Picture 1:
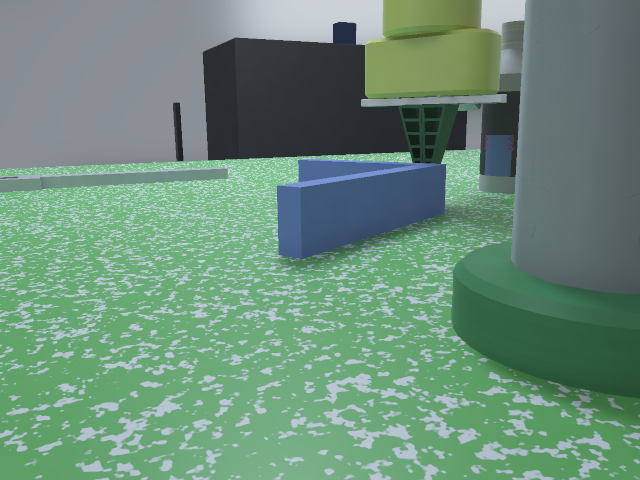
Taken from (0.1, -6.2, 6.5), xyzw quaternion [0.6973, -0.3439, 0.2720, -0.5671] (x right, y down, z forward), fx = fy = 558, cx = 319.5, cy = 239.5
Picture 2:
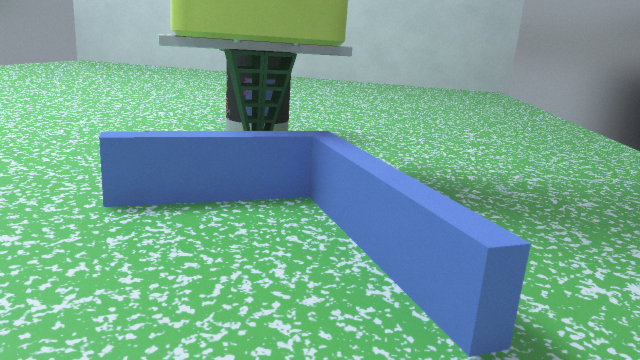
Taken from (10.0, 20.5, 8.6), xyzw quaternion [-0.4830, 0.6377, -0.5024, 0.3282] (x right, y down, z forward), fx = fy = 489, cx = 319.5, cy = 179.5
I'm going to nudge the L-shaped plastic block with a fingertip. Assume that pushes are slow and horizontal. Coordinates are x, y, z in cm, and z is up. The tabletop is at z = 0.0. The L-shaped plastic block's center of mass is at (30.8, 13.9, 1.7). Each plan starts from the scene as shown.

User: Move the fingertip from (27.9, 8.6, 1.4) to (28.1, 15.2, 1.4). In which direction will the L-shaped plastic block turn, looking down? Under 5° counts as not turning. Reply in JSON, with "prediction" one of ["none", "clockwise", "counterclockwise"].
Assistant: {"prediction": "clockwise"}

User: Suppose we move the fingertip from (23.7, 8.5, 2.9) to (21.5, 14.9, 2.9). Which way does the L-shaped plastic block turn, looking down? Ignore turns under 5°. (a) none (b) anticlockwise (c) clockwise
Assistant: c

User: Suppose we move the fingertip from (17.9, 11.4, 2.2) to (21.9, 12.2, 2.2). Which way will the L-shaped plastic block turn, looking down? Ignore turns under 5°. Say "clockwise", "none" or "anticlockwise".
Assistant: none

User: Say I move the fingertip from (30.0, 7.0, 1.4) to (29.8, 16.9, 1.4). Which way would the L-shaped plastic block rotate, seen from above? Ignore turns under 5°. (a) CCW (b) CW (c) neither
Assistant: b

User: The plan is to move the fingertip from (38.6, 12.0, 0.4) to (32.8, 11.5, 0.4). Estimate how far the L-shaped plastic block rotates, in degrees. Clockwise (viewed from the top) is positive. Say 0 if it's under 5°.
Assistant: 9

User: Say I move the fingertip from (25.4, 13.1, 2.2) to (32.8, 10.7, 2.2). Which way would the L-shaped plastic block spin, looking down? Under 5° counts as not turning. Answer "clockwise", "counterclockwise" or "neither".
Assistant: counterclockwise

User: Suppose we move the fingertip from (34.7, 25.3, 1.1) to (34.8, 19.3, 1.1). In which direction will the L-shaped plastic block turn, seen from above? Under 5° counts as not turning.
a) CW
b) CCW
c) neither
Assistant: a

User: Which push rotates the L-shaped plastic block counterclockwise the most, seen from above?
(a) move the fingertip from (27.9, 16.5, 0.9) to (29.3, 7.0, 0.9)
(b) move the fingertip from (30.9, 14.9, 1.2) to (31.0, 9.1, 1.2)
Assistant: (a)
